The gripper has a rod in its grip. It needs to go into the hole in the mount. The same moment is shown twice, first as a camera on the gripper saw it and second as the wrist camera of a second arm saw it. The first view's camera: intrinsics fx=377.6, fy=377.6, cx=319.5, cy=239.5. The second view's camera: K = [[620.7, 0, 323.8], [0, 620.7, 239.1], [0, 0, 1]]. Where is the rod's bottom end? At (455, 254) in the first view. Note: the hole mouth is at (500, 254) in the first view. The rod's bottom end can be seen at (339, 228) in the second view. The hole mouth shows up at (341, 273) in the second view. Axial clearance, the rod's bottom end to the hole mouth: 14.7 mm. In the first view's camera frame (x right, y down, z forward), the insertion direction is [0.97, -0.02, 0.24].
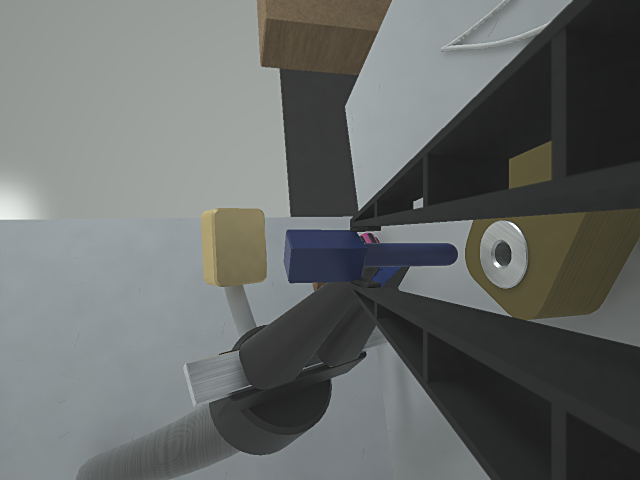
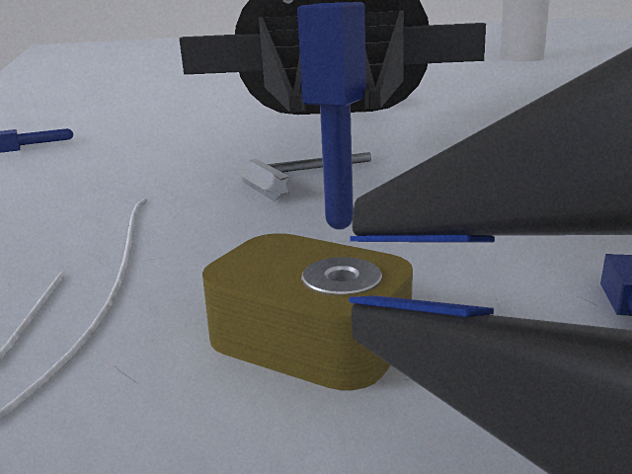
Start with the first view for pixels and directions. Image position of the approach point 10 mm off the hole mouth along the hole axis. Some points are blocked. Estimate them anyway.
(474, 255)
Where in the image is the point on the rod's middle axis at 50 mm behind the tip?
(306, 255)
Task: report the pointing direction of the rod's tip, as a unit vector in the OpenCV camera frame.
[0.97, 0.00, 0.24]
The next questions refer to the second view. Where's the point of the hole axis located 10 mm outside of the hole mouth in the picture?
(341, 240)
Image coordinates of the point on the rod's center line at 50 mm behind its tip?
(332, 30)
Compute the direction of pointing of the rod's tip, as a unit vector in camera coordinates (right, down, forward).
[0.05, 0.92, 0.39]
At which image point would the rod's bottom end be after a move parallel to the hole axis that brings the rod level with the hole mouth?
(340, 278)
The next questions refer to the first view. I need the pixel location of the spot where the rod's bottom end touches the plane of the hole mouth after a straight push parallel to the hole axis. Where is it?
(494, 252)
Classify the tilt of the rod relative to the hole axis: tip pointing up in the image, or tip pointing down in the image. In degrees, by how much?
down, 1°
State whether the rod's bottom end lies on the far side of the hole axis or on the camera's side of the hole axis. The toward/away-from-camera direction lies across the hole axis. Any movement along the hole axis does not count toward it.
far side
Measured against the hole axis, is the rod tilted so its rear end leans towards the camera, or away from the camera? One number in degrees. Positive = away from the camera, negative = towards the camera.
0
